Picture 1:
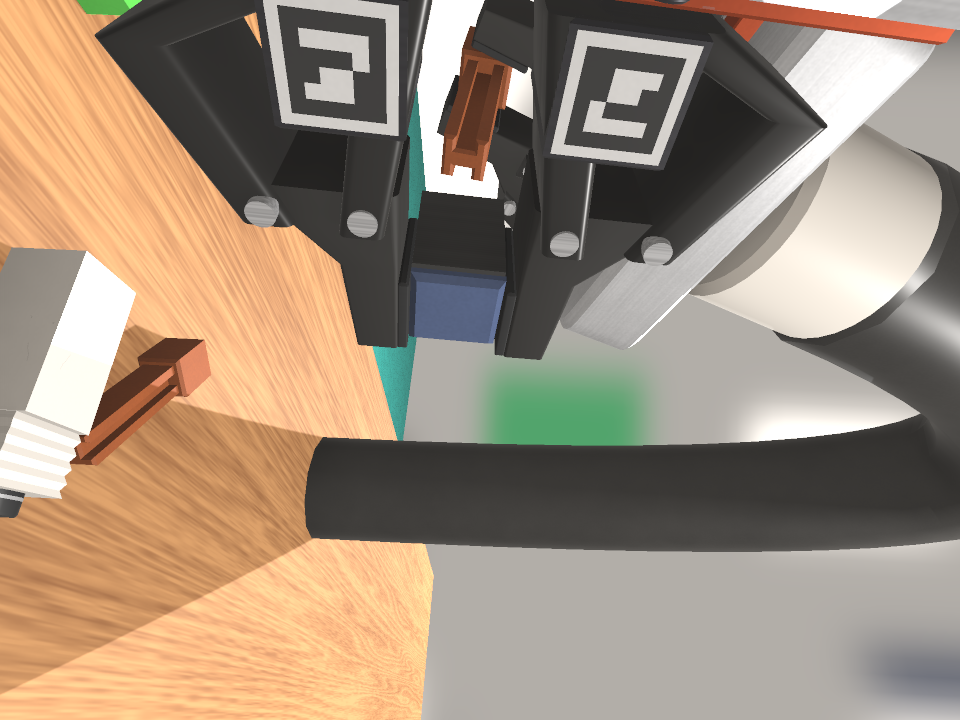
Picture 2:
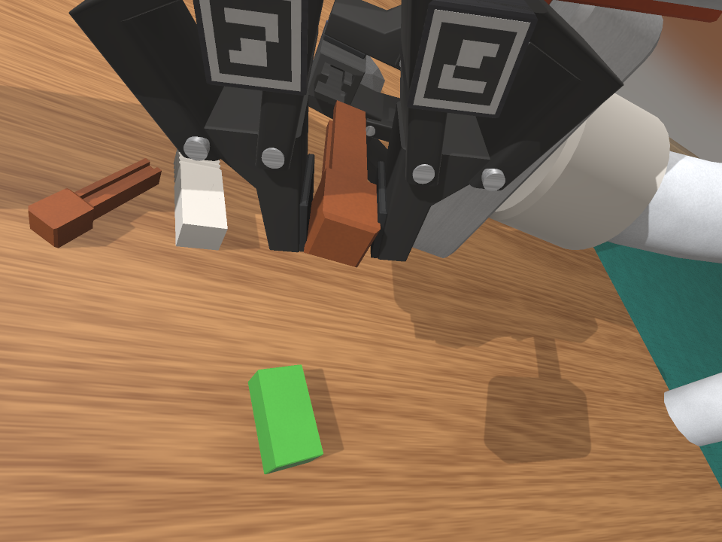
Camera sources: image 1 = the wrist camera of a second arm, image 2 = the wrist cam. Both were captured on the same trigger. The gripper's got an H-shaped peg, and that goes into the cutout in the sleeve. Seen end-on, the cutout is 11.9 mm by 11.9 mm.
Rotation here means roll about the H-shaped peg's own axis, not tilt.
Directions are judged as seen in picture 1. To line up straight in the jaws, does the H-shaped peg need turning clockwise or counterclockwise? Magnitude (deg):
16° clockwise
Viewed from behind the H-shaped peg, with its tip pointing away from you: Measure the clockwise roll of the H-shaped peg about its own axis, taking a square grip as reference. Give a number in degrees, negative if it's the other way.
16
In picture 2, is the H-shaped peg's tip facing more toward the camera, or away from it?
away
